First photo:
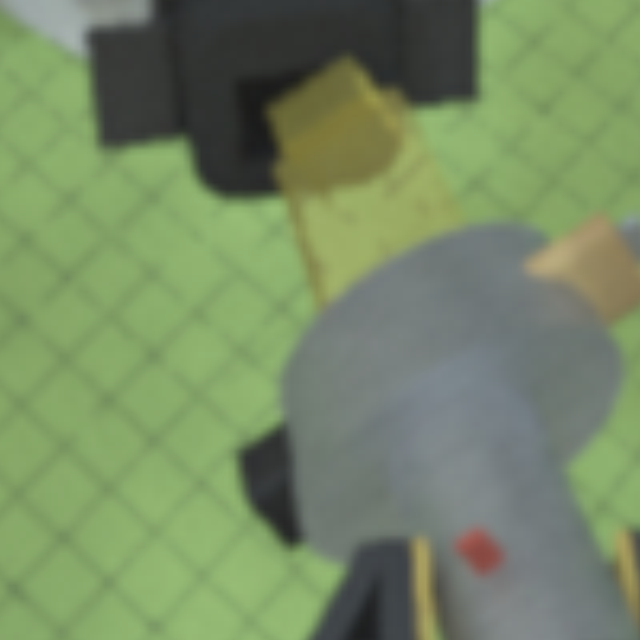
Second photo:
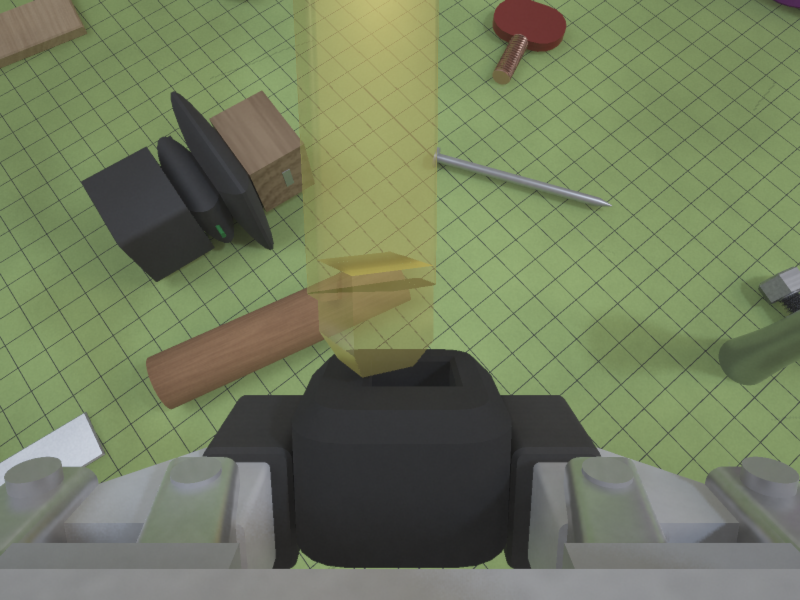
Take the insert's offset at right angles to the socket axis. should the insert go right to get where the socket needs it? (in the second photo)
yes
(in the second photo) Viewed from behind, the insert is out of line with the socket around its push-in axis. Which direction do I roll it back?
Clockwise
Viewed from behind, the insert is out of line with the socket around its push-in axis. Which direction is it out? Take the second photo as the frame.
Counterclockwise
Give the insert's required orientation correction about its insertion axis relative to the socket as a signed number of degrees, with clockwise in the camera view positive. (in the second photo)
30°
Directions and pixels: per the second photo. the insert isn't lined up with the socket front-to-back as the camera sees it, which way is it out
forward, toward the camera
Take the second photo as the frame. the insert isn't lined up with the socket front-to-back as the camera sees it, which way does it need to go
back, away from the camera
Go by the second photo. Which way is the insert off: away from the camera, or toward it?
toward
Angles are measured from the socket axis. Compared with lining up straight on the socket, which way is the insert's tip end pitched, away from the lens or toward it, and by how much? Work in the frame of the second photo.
Away from the lens, 3°
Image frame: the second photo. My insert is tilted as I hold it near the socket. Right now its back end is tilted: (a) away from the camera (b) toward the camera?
b
